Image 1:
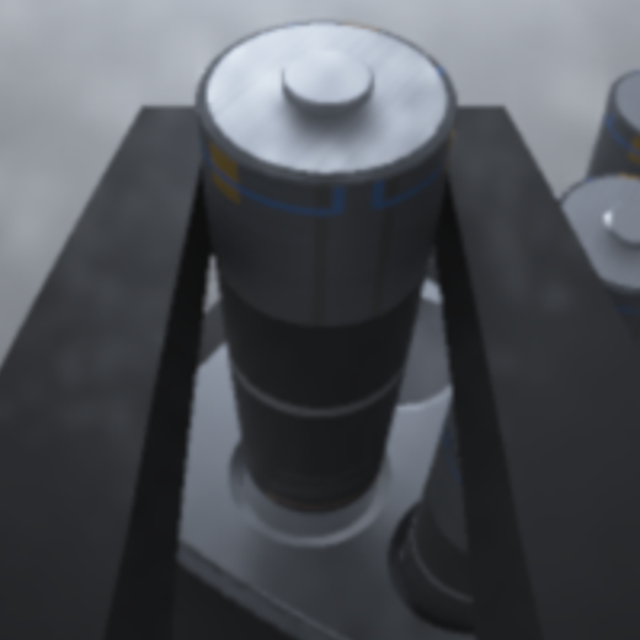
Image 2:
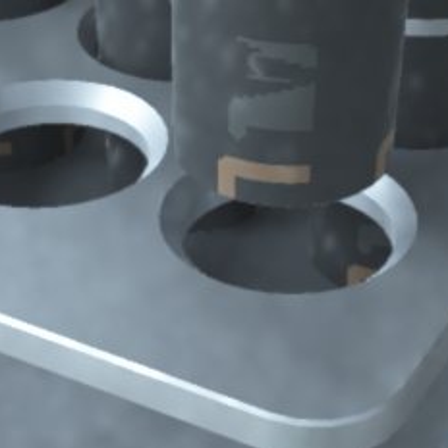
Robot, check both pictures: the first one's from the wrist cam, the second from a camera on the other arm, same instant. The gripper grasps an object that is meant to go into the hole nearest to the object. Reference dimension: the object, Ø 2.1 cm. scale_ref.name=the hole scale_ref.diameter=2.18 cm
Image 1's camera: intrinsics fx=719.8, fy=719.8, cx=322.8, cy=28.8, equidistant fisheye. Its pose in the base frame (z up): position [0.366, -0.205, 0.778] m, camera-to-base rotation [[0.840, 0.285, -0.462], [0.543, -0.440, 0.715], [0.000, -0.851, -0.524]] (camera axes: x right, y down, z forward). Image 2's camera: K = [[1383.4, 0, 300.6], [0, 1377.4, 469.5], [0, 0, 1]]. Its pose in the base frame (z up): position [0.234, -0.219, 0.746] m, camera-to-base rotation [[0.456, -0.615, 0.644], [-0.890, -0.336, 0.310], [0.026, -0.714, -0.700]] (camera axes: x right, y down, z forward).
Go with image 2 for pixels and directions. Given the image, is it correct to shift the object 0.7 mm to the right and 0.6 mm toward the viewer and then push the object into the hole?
Yes. It's already straight, so go ahead.
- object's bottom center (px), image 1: [313, 452]
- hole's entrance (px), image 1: [309, 472]
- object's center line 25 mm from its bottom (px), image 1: [316, 374]
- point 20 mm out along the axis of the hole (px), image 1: [307, 417]
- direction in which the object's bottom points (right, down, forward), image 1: [-0.03, 0.84, 0.55]
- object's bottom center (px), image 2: [282, 151]
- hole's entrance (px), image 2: [288, 215]
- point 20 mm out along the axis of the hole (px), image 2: [292, 28]
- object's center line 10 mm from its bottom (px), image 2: [287, 54]
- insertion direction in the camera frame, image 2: [-0.03, 0.71, 0.70]
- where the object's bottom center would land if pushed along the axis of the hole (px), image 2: [281, 212]
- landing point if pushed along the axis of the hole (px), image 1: [314, 469]
